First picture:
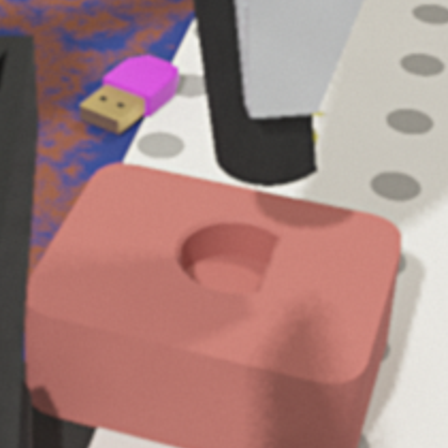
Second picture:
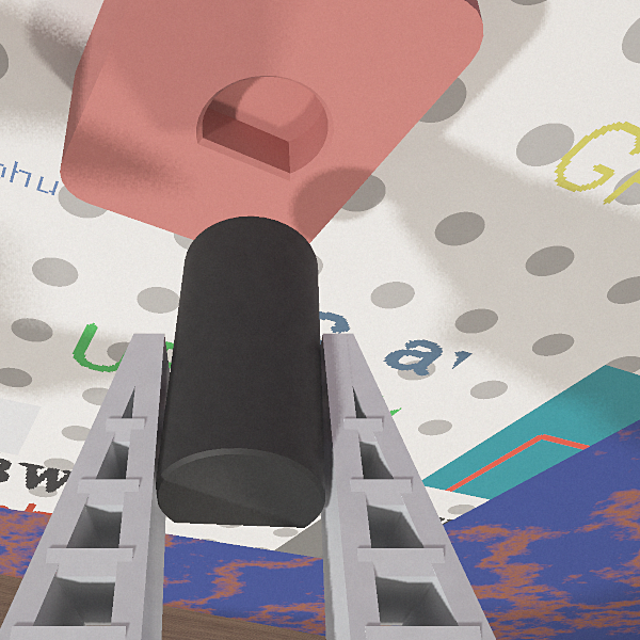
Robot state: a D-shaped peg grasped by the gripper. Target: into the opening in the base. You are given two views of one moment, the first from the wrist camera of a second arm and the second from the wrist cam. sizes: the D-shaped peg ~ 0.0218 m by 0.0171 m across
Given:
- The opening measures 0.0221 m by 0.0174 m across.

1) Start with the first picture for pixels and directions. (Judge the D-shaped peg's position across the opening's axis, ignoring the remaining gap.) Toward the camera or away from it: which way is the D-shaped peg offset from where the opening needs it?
Toward
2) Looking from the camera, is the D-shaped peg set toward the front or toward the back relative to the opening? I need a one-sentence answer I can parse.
It is set toward the front.
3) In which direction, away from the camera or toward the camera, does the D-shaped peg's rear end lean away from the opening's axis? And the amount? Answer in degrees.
Toward, 5°
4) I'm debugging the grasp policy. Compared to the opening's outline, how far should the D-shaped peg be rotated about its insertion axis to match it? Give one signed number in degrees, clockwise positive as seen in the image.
28°
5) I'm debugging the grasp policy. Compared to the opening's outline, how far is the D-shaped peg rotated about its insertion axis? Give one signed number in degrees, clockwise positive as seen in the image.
-28°
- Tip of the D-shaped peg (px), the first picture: (272, 150)
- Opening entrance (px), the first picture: (236, 253)
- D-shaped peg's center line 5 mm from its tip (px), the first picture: (270, 129)
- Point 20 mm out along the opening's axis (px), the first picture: (242, 170)
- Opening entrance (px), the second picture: (264, 134)
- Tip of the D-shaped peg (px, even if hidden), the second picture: (251, 269)
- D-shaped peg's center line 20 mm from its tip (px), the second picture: (246, 358)
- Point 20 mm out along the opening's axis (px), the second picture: (267, 220)
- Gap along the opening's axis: 26 mm
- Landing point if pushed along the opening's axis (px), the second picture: (249, 156)
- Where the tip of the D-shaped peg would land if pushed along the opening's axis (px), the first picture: (263, 259)
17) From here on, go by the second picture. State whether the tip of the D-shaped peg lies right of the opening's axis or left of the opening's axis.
Left
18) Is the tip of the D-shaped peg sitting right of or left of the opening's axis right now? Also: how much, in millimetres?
Left, 3 mm
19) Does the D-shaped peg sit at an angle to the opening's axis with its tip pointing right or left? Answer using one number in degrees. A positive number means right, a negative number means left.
2
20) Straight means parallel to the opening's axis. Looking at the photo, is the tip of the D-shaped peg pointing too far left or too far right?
It's pointing too far right.
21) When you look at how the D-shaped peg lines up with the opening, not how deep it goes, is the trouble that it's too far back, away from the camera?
Yes
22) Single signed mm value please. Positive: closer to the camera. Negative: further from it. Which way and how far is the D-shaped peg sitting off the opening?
-5
